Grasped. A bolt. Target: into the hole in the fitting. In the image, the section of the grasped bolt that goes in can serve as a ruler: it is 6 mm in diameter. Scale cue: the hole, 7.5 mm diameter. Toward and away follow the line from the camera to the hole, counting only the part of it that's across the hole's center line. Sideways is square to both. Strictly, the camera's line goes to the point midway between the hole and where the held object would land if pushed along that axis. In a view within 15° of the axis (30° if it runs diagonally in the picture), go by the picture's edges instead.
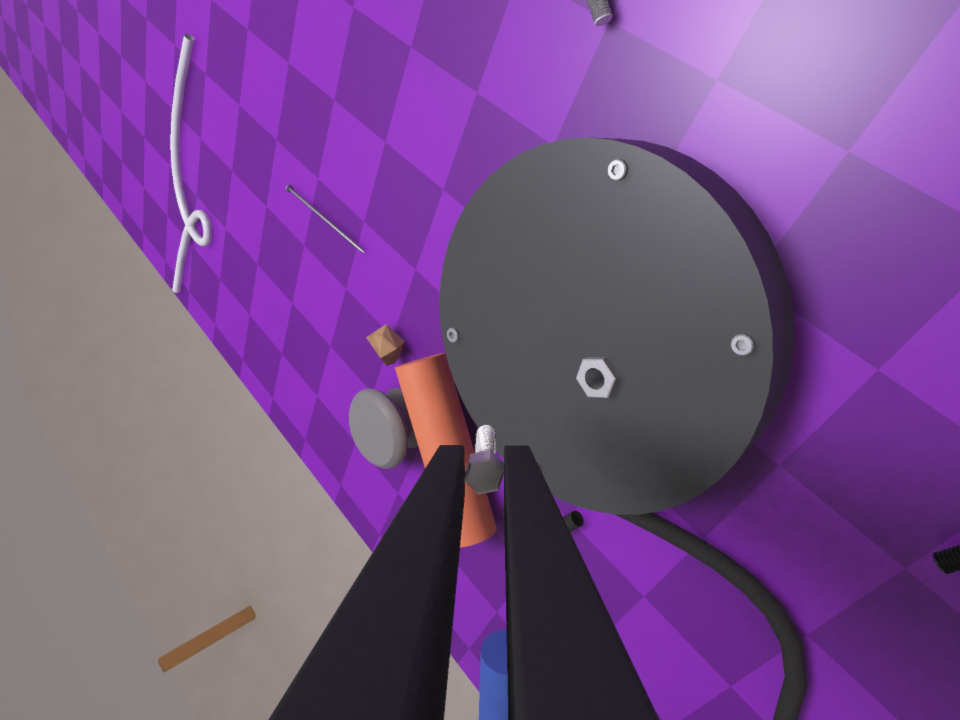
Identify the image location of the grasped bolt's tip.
(486, 433)
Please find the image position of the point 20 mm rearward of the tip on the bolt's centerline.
(485, 459)
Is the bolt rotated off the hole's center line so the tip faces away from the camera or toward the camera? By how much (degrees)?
37° away
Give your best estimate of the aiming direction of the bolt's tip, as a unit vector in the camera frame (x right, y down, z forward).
[0.03, -0.24, 0.97]
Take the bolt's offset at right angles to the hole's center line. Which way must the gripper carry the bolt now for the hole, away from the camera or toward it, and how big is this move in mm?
Toward the camera, 18 mm.
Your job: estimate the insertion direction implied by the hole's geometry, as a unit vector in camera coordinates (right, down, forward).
[0.67, -0.25, 0.70]
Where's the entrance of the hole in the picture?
(594, 378)
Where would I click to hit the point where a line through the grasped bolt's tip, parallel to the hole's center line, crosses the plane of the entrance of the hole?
(556, 397)
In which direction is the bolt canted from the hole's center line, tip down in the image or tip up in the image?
up
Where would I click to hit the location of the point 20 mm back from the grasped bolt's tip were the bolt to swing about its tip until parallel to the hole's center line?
(439, 457)
